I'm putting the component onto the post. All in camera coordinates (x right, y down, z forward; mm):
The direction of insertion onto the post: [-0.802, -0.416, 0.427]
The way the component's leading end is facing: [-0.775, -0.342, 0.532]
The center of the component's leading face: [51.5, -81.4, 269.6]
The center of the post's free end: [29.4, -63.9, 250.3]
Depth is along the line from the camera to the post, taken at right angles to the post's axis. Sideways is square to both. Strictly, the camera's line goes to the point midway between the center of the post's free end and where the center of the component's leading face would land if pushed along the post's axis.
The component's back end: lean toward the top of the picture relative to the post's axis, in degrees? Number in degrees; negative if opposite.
5.1
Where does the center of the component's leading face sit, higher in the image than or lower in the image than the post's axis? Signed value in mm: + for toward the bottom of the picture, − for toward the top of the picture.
-16.8
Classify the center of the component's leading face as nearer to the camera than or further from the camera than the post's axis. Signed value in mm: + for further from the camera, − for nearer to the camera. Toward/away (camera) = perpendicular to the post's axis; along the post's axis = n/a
29.6
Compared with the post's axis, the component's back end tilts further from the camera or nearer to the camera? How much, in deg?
nearer, 5.5°
